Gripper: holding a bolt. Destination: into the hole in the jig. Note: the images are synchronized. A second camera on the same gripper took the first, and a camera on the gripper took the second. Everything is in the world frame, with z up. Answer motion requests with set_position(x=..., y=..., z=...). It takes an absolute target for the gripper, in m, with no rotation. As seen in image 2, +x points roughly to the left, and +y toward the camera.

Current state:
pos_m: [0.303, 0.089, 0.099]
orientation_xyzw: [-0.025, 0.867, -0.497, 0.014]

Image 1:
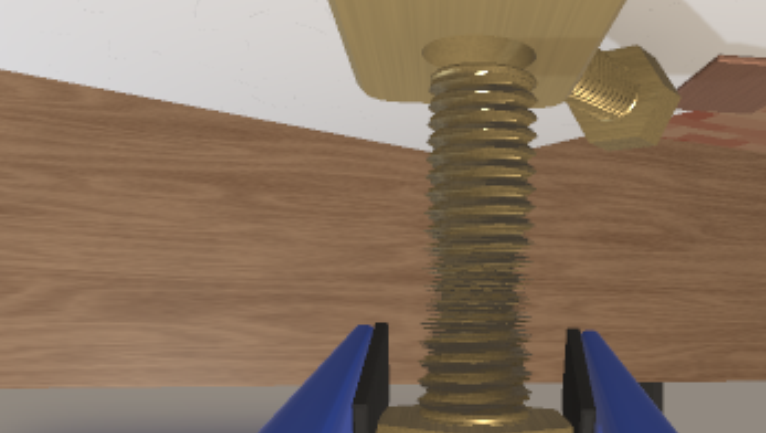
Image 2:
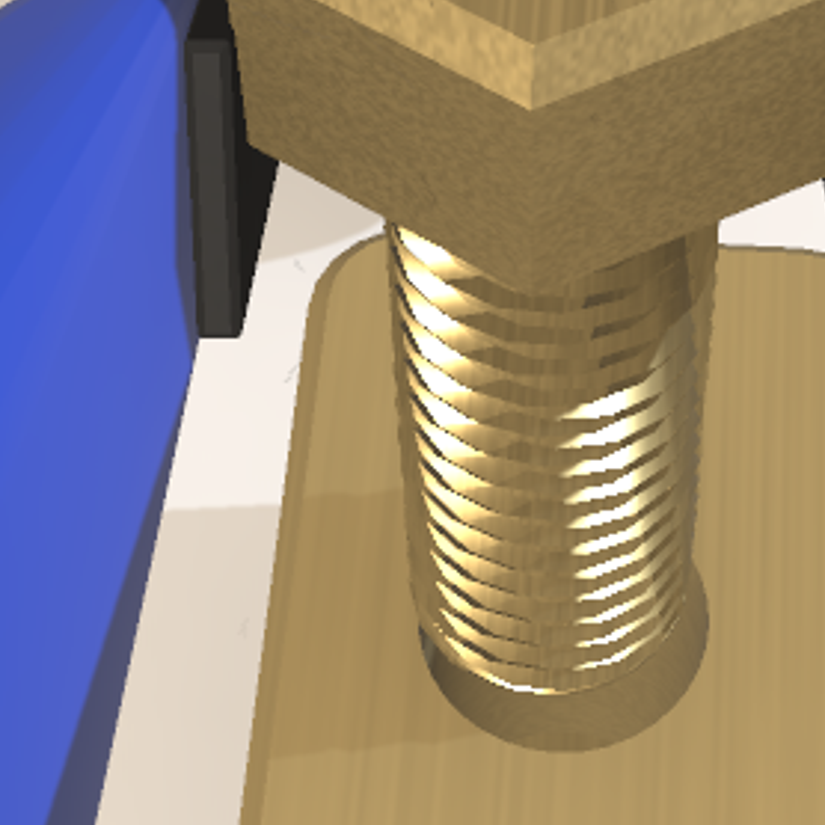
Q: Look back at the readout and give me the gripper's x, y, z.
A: [0.303, 0.089, 0.099]
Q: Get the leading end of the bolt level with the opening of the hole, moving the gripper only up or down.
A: set_position(x=0.303, y=0.089, z=0.095)
